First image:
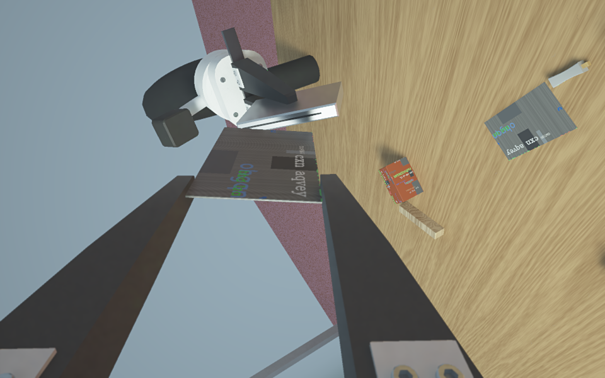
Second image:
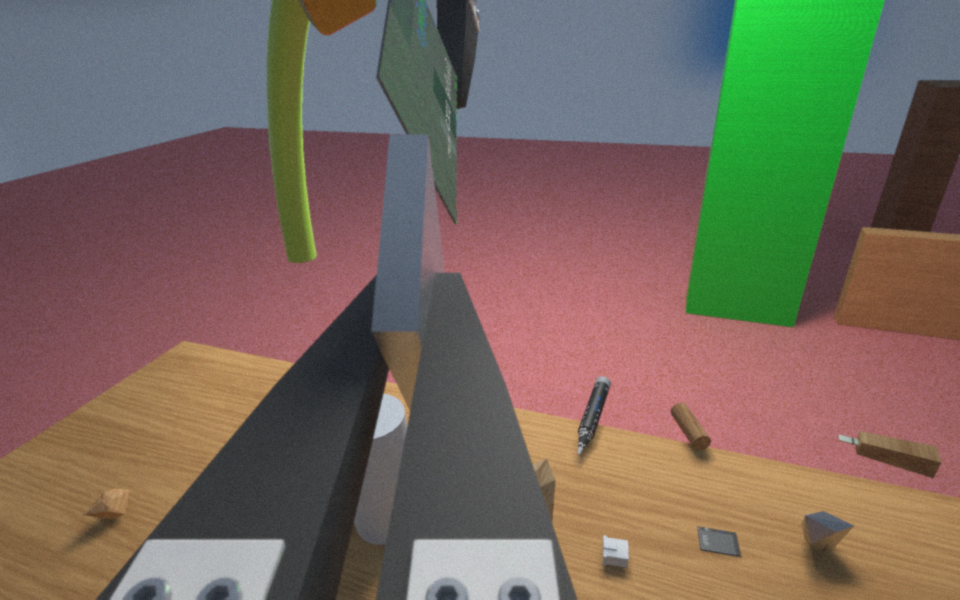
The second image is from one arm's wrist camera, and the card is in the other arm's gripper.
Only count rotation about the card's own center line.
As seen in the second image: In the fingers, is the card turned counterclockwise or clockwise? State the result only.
Counterclockwise

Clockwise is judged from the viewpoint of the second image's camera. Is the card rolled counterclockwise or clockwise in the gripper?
Counterclockwise

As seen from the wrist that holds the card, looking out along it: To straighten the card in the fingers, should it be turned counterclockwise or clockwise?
Counterclockwise

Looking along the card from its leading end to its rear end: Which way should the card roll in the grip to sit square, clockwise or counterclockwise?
Clockwise
